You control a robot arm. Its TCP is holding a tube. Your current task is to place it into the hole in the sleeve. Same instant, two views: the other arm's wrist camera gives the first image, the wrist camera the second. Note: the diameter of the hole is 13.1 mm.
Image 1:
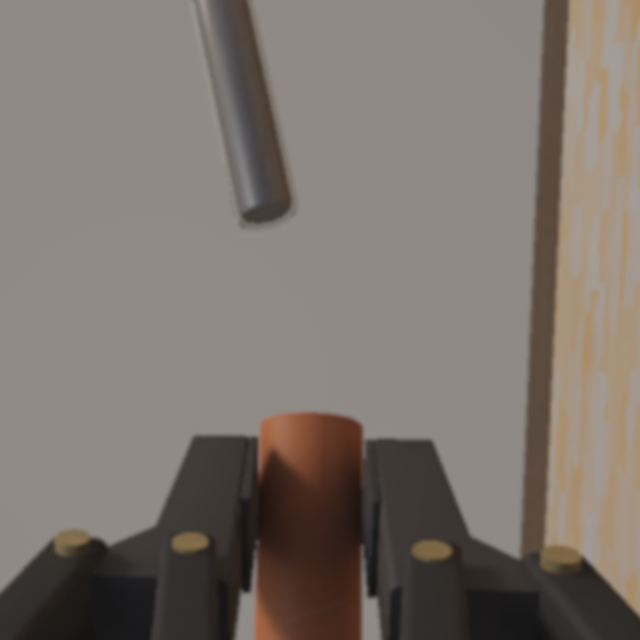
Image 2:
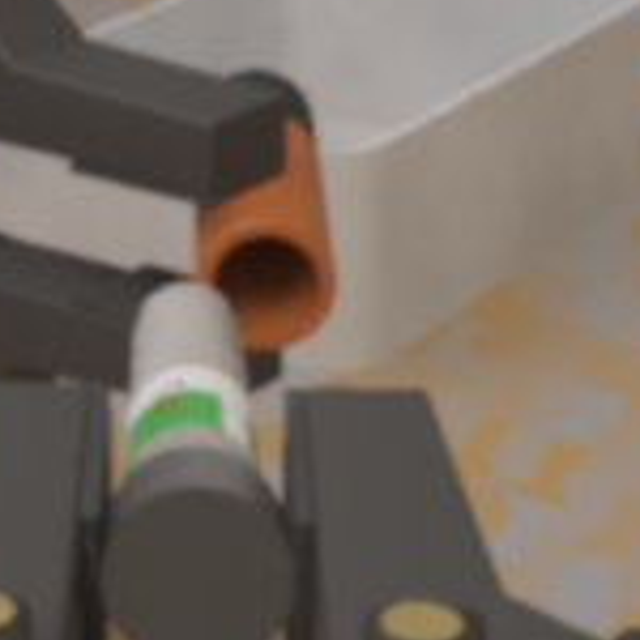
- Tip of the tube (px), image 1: (267, 216)
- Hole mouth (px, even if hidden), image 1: (311, 424)
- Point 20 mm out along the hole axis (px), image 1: (313, 309)
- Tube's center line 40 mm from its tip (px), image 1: (223, 13)
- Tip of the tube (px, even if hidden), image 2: (186, 333)
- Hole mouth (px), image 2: (265, 286)
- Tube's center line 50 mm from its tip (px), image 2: (191, 439)
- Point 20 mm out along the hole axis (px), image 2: (270, 353)
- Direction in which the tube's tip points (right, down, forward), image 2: [0.12, -0.13, 0.98]
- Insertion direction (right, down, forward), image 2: [0.13, -0.34, 0.93]
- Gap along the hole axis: 33 mm
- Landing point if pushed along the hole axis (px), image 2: (188, 224)
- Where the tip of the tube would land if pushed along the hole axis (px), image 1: (261, 409)
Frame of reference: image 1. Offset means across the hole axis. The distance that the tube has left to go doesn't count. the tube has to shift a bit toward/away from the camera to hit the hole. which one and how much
away, 9 mm
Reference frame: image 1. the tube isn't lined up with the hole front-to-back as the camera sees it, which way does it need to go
back, away from the camera
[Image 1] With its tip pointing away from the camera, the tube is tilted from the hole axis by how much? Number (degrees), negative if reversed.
-1
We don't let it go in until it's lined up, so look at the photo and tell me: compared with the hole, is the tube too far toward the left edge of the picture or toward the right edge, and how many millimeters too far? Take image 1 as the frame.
Toward the left edge, 8 mm
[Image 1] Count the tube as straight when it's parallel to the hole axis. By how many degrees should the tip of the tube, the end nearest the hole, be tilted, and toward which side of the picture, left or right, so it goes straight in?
12° to the left
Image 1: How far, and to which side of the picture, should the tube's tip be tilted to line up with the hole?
12° to the left
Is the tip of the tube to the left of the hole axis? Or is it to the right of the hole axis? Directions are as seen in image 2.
Left
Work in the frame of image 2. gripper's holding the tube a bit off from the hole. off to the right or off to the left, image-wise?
to the left
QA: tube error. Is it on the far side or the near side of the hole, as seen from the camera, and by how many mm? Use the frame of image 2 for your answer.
Near side, 8 mm
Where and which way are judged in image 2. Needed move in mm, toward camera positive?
-8 mm
